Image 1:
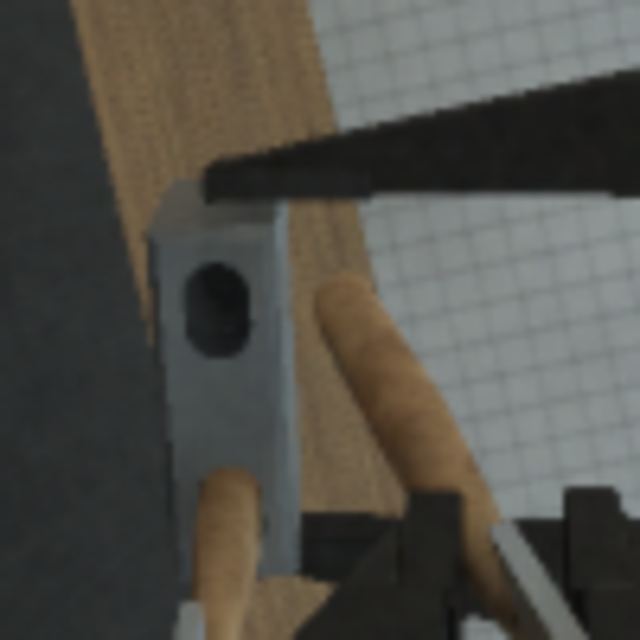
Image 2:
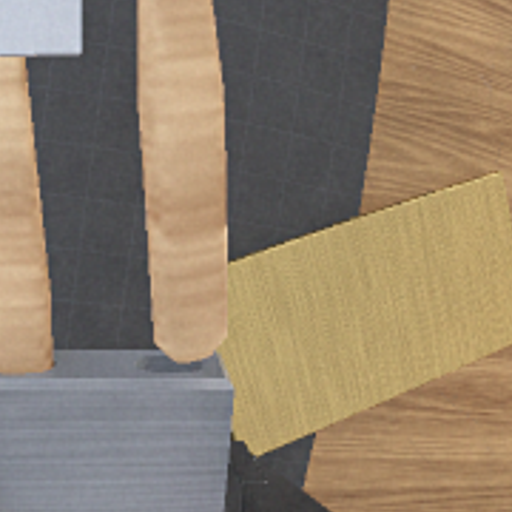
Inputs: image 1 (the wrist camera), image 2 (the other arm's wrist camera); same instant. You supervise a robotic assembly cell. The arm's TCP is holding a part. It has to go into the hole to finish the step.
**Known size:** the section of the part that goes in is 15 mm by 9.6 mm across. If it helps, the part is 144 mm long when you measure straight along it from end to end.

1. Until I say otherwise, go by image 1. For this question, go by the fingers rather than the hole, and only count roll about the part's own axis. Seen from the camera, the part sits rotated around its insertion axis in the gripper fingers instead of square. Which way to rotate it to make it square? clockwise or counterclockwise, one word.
clockwise

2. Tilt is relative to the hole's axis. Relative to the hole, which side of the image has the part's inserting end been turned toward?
Left

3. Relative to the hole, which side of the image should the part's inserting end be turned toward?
Right

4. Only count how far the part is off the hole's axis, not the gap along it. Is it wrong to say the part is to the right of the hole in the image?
No

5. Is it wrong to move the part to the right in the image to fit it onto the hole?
Yes

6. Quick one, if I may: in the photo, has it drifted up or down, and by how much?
Up, 2.4 mm

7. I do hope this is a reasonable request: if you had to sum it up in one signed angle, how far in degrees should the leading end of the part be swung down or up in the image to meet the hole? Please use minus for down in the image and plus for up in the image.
-5°

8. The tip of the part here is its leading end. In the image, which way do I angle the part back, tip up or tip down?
Tip down

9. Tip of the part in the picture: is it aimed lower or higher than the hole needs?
higher

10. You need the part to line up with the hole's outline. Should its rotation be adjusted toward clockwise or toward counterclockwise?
It should be adjusted toward clockwise.

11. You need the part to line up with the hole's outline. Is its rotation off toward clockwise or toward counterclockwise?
It's off toward counterclockwise.

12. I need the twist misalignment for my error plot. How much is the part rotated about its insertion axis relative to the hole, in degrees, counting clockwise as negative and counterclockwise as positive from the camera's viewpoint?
17°
